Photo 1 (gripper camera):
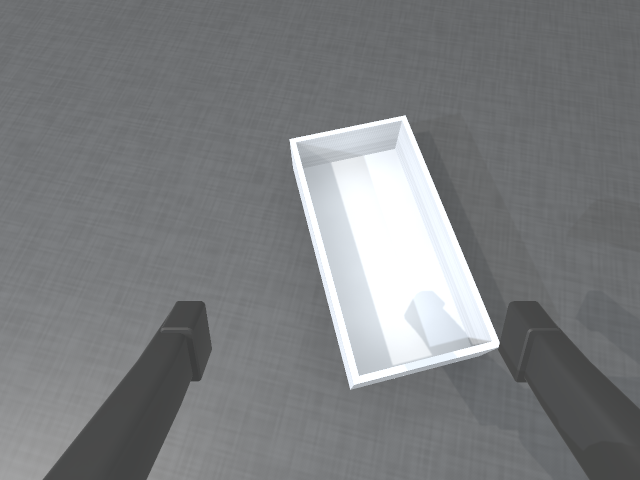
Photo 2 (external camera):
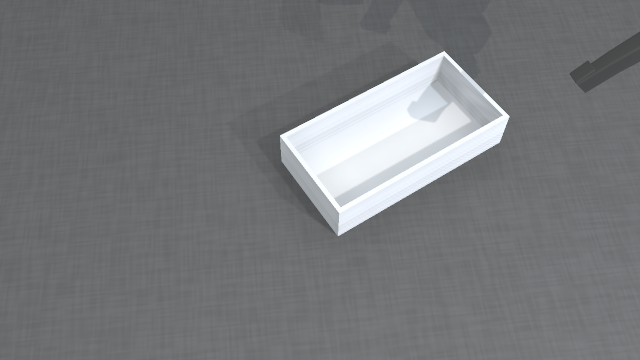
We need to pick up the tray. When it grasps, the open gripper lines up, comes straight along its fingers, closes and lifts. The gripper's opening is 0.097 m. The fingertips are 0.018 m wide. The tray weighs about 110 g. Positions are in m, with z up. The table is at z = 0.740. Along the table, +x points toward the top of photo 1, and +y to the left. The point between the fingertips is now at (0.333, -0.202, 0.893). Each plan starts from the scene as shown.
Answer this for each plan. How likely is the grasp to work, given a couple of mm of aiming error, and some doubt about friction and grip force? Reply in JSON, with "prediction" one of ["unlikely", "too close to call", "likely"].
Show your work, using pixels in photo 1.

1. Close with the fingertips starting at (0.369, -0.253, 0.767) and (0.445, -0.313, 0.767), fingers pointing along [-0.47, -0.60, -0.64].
Open fingertips: (419, 311) and (493, 206)
Their height above the table: 0.027 m
Way in: clear.
The fingers overlap it by 0.027 m from their tips.
Width at the pads: 0.027 m
Once gripped, the pads press on it head-on.
Weight: about 110 g
Center of mass: (378, 246)
The pads can hold that.
Answer: {"prediction": "likely"}

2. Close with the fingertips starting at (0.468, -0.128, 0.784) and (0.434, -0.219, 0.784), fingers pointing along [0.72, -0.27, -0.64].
Open fingertips: (232, 167) and (363, 209)
Their height above the table: 0.044 m
Way in: clear.
The fingers overlap it by 0.001 m from their tips.
They meet a corner or a slope.
That's too steep for friction to hold.
Answer: {"prediction": "unlikely"}

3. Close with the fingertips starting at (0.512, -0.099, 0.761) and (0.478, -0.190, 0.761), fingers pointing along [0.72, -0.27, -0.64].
Open fingertips: (207, 137) and (321, 173)
Their height above the table: 0.021 m
Way in: a finger hits the tray at (306, 203).
Answer: {"prediction": "unlikely"}

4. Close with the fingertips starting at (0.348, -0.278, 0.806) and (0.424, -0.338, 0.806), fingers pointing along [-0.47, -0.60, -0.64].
Open fingertips: (485, 332) and (564, 206)
Their height above the table: 0.066 m
Way in: clear.
Between the pads: nothing. They close 0.028 m to the side of it.
Answer: {"prediction": "unlikely"}

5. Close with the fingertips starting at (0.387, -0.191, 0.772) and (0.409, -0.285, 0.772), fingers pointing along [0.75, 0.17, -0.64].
Open fingertips: (322, 282) and (463, 251)
Their height above the table: 0.032 m
Way in: clear.
The fingers overlap it by 0.021 m from their tips.
Width at the pads: 0.089 m
Once gripped, the pads press on it head-on.
Weight: about 110 g
Center of mass: (378, 246)
The pads can hold that.
Answer: {"prediction": "likely"}

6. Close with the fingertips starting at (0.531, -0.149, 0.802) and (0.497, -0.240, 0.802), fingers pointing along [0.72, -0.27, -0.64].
Open fingertips: (264, 80) and (393, 116)
Their height above the table: 0.062 m
Way in: clear.
Between the pads: nothing. They close 0.023 m to the side of it.
Answer: {"prediction": "unlikely"}
